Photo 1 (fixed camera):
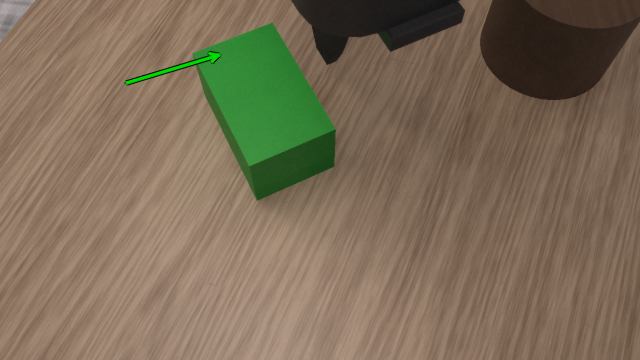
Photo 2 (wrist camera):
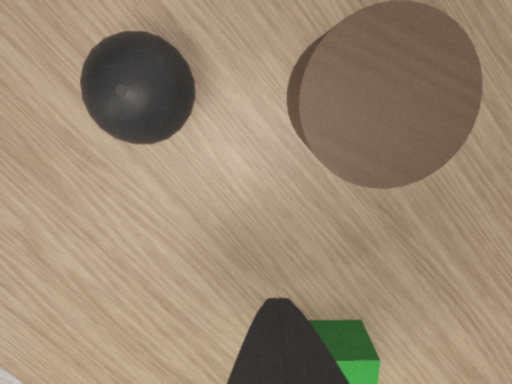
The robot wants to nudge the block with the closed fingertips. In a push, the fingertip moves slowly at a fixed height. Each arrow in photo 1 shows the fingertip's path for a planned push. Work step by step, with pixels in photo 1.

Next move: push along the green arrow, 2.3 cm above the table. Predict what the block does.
Center of mass: (264, 111)
Path: (126, 82) to (218, 55)
Looking along the push, its line passes 2.6 cm left of the center of mass.
Pushing on the left turns it clockwise.
Answer: It slides, and turns clockwise by about 15° (seen from above).
